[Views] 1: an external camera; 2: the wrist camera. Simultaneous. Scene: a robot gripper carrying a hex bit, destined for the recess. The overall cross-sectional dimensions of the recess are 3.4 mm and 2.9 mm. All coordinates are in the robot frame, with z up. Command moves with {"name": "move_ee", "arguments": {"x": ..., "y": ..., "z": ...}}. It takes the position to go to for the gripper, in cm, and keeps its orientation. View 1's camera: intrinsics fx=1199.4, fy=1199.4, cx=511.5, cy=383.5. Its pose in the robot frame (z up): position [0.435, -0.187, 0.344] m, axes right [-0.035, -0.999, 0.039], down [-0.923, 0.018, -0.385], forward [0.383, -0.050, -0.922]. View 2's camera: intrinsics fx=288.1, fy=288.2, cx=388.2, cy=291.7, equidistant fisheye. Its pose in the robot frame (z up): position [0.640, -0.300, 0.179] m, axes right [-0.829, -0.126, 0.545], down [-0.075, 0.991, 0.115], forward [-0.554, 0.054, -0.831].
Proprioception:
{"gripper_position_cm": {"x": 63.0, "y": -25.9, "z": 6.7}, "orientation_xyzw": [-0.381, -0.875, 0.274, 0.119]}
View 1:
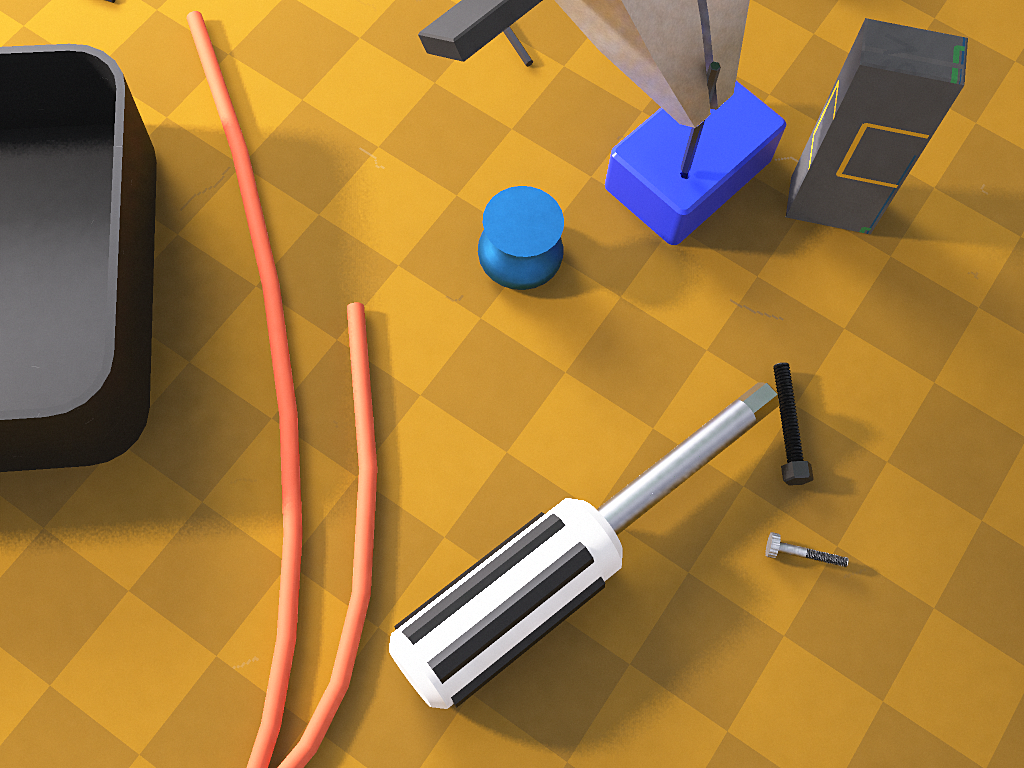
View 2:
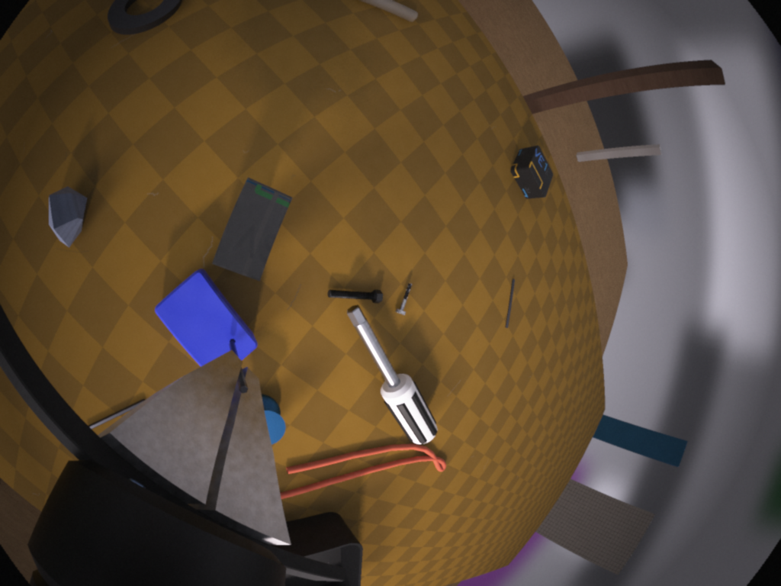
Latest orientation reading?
[-0.381, -0.875, 0.274, 0.119]
